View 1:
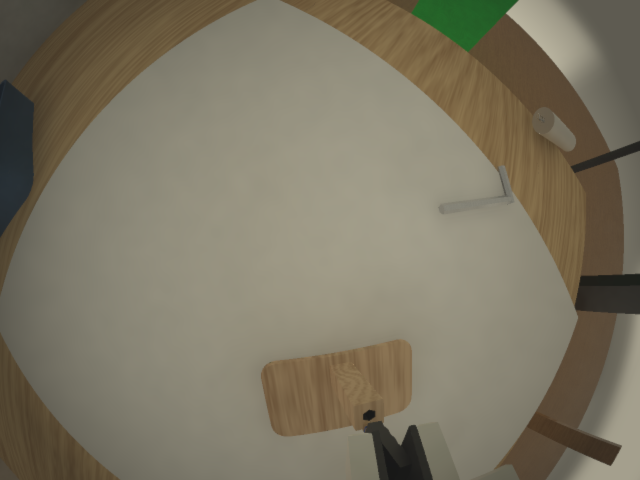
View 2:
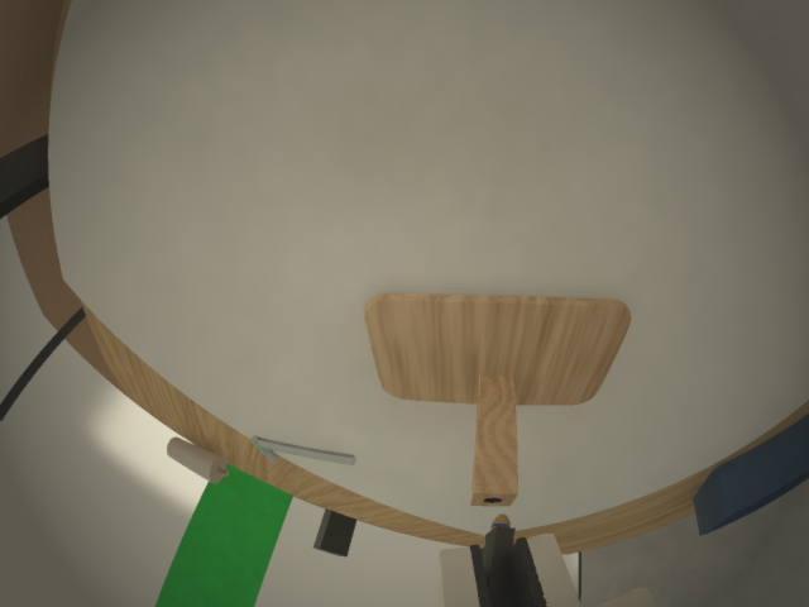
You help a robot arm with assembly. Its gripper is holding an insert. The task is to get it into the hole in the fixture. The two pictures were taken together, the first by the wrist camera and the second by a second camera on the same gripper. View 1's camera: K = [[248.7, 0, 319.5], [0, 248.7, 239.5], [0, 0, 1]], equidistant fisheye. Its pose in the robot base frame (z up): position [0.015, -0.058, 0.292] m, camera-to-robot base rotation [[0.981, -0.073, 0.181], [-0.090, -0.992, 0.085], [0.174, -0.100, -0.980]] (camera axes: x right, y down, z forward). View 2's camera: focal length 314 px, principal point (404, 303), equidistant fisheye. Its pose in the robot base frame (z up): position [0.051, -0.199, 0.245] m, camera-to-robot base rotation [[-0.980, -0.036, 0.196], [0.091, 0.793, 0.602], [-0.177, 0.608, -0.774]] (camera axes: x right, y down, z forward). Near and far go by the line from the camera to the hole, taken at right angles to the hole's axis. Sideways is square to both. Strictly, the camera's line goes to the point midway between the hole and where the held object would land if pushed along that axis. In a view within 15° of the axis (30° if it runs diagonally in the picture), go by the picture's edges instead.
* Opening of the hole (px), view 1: (369, 415)
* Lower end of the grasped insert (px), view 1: (366, 422)
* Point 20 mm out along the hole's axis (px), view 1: (392, 448)
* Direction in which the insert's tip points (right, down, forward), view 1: [-0.25, 0.00, 0.97]
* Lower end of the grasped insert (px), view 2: (501, 515)
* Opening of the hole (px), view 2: (493, 500)
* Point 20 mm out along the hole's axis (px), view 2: (487, 573)
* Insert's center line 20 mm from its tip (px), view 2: (491, 588)
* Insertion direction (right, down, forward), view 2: [0.18, -0.61, 0.77]
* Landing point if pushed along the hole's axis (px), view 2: (502, 500)
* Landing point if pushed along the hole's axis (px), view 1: (362, 416)

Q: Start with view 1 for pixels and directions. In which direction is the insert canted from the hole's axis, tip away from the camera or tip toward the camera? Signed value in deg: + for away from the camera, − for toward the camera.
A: -7

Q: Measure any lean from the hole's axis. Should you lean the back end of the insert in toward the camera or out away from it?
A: toward

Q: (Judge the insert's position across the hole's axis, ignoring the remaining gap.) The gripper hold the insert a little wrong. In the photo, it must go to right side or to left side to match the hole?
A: Right side

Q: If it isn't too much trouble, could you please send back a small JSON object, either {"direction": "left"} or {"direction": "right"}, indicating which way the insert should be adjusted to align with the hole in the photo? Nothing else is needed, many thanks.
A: {"direction": "right"}

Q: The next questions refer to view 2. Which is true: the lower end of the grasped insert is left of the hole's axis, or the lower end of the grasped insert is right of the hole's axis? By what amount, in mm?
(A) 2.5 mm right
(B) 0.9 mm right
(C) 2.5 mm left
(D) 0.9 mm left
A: A

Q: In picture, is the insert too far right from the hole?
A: Yes
